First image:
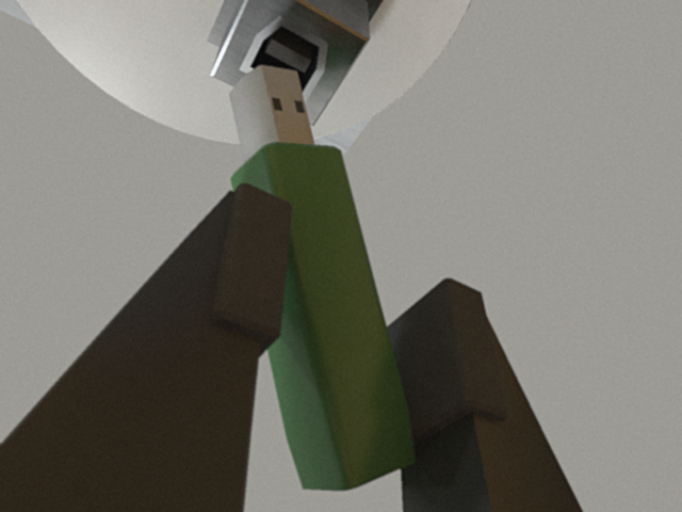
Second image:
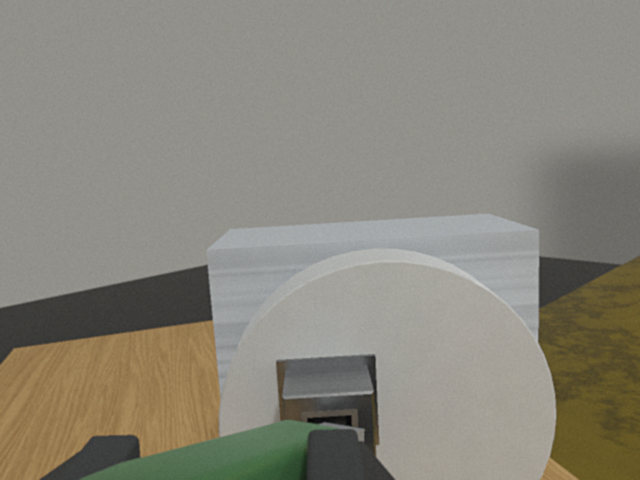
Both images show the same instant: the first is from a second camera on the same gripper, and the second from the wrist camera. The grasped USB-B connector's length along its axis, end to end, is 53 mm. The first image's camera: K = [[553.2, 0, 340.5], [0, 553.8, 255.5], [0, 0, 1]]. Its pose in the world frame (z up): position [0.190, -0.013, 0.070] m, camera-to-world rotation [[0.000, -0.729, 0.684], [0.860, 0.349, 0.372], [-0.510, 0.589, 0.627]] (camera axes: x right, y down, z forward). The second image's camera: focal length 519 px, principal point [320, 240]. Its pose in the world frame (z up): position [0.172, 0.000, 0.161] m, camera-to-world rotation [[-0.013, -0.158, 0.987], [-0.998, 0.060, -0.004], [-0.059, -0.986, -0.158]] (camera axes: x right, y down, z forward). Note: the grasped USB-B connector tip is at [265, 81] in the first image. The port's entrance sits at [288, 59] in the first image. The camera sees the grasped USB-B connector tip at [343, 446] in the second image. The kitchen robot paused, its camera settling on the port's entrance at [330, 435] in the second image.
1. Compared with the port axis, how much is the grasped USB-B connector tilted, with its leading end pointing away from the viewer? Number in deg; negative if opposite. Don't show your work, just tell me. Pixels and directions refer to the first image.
-29
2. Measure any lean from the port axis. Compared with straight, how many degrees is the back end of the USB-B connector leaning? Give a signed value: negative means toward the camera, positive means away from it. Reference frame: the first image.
+29°
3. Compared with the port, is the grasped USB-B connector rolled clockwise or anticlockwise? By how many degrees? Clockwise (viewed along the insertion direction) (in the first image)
Clockwise, 2°
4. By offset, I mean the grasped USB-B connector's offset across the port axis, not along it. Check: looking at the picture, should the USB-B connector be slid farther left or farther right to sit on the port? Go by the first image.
Farther right
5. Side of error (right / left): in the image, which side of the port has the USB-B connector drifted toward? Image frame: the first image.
Left
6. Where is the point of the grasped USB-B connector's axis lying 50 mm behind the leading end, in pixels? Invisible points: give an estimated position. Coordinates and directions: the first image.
[353, 451]
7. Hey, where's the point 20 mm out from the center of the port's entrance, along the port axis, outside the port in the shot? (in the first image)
[277, 139]
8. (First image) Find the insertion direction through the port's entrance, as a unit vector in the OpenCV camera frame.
[0.00, -0.73, 0.68]
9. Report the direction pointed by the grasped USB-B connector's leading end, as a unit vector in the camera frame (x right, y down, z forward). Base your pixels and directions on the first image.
[-0.24, -0.95, 0.19]
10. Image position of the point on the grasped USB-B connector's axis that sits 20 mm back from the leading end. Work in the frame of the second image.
[285, 470]
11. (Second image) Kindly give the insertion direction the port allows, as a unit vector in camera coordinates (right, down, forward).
[-0.01, -0.16, 0.99]
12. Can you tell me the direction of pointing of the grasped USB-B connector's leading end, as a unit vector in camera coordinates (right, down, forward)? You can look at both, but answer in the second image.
[0.48, 0.16, 0.86]
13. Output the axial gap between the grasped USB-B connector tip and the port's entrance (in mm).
6 mm
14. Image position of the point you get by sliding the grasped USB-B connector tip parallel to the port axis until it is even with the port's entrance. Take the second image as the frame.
[341, 428]
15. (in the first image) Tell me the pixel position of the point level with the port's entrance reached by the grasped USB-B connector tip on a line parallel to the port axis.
[269, 58]
